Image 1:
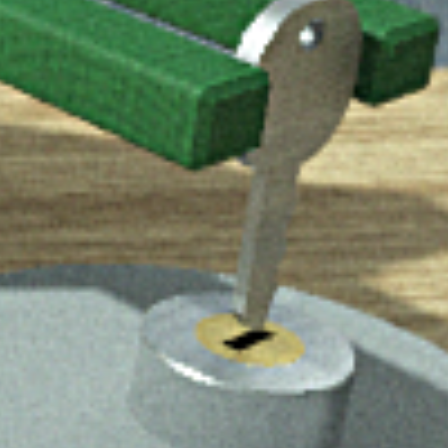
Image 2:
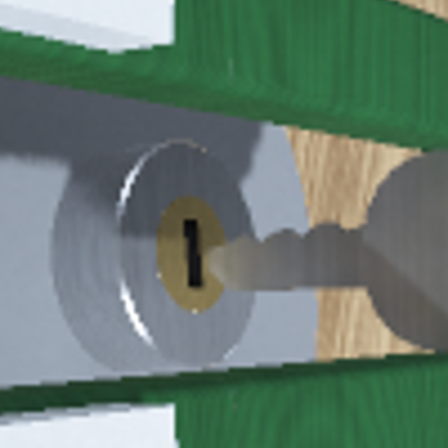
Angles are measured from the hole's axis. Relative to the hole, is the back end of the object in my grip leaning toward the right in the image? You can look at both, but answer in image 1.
No
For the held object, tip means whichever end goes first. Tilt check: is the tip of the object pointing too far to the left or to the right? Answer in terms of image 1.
right
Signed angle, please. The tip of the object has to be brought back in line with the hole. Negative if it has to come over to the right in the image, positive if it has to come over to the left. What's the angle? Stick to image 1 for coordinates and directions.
2°
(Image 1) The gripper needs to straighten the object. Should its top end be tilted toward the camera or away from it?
away
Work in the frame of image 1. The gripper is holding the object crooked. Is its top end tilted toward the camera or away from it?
toward
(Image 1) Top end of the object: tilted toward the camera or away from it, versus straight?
Toward
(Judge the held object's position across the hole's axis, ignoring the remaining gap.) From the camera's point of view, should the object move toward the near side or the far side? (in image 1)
Toward the far side.
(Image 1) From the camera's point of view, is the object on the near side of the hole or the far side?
The near side.
